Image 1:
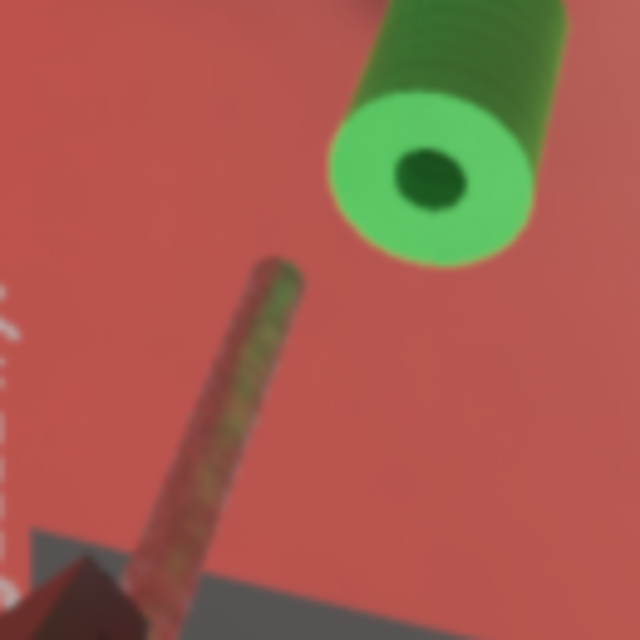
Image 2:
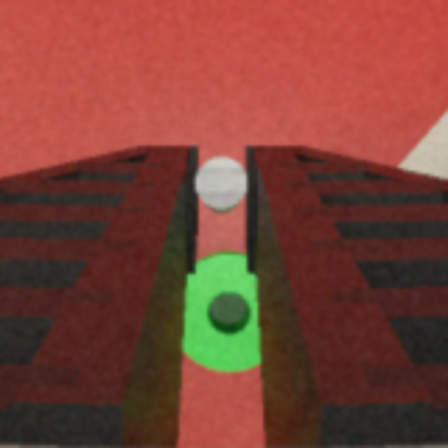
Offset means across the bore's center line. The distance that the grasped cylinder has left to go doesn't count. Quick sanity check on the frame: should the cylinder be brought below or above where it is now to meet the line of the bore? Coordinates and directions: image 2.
Below
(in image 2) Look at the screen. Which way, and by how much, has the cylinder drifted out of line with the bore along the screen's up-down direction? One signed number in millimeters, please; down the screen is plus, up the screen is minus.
-15.2 mm
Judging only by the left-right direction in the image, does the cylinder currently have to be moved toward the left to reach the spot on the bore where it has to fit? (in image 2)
No
